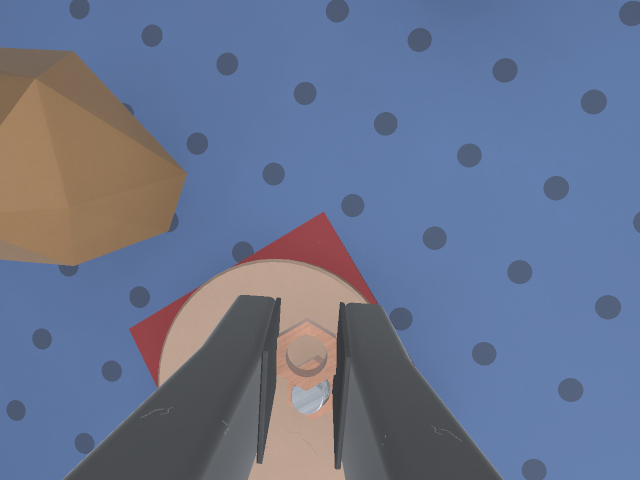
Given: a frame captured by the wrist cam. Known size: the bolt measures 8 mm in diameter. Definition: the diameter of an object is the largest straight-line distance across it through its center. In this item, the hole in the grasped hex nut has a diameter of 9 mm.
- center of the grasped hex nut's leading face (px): (307, 350)
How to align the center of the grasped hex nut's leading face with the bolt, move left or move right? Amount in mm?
0.5 mm left
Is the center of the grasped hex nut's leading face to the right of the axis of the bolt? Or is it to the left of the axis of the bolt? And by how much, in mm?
0.5 mm right
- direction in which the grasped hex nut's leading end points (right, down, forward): [0.00, 0.04, 1.00]
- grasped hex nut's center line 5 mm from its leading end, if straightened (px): (302, 353)
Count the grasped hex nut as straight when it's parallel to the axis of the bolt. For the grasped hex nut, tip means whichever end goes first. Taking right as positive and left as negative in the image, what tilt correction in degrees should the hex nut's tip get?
11°
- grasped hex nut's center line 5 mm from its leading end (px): (306, 354)
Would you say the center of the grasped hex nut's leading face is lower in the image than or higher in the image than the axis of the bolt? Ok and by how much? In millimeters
11.2 mm higher
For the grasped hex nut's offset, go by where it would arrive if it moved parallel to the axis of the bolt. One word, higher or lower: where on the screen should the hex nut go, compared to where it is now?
lower
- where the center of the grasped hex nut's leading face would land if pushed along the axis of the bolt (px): (308, 348)
